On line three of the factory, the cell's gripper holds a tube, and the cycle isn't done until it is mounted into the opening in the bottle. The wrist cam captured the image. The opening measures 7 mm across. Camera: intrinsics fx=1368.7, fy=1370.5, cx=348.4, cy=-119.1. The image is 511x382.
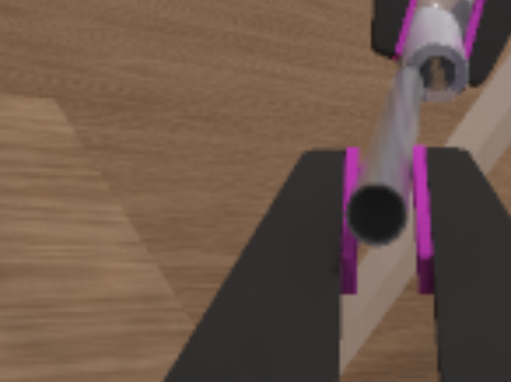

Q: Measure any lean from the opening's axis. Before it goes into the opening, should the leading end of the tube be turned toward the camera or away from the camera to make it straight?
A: toward
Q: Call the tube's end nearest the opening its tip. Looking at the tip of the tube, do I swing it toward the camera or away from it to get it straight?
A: Toward
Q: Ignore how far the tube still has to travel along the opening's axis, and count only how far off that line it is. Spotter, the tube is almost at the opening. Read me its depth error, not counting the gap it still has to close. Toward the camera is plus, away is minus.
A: +1 mm
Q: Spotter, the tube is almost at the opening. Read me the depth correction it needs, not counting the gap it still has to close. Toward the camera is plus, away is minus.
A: -1 mm
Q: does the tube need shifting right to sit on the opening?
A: yes
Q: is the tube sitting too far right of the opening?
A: no
